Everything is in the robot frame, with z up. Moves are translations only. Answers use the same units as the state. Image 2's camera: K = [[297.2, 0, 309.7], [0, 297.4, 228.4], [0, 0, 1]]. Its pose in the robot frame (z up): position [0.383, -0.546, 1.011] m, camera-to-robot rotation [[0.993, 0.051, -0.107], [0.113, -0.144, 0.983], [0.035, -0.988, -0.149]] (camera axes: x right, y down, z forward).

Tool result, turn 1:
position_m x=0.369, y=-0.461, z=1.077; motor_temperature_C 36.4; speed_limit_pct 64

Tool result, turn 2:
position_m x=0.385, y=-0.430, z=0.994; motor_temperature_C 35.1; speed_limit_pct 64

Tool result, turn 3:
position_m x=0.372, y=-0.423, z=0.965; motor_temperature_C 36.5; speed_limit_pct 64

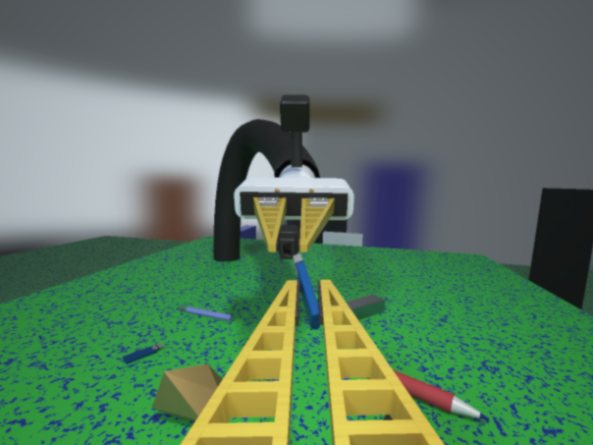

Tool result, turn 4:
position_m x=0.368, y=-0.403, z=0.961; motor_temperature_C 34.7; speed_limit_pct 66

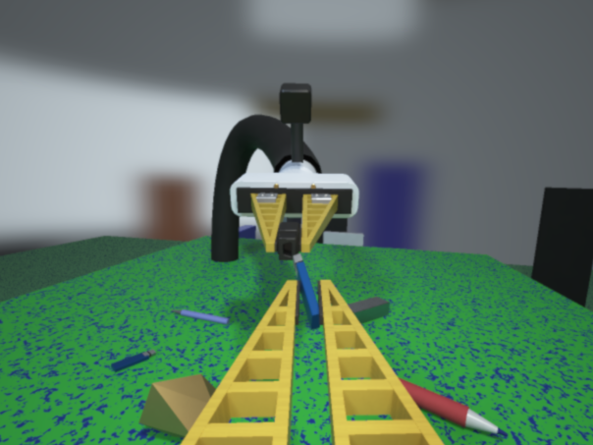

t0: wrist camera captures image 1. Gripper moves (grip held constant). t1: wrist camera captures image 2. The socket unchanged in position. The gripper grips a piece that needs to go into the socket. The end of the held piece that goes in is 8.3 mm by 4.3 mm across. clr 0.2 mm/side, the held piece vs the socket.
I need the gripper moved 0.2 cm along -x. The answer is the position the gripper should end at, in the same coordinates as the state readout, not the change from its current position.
x=0.366, y=-0.403, z=0.961
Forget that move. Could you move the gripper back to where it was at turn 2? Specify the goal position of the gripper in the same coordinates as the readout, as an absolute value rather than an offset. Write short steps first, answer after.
Now at x=0.368, y=-0.403, z=0.961
Move by x=0.017, y=-0.027, z=0.033
x: 0.368 + 0.017 = 0.385
y: -0.403 - 0.027 = -0.430
z: 0.961 + 0.033 = 0.994
Answer: x=0.385, y=-0.430, z=0.994
